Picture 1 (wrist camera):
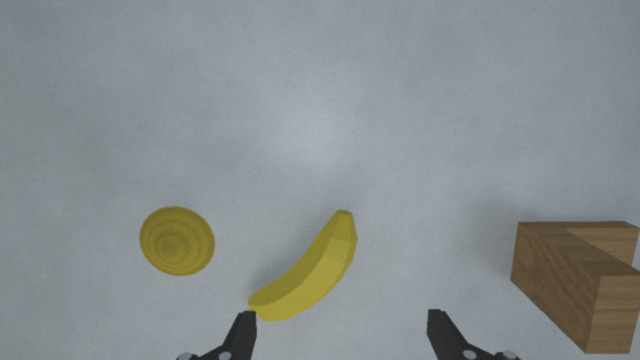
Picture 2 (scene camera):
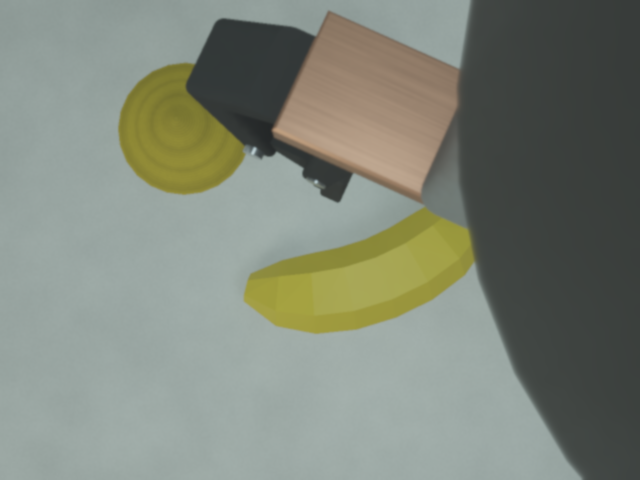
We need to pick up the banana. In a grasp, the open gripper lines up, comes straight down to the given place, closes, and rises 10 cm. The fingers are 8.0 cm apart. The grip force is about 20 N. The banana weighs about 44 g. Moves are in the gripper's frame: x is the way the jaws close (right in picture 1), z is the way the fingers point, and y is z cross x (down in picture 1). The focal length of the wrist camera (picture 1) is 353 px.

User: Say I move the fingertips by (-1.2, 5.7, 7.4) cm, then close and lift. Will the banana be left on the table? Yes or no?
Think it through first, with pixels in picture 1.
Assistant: Open fingertips: (261, 327) and (373, 326)
Their height above the table: 0.9 cm
Way in: clear.
Between the pads: nothing. They close 0.3 cm to the side of it.
Answer: Yes
